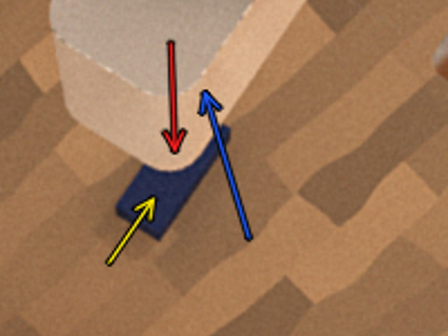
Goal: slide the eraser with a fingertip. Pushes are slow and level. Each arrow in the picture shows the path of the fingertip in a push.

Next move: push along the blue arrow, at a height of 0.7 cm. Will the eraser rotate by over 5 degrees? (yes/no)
yes
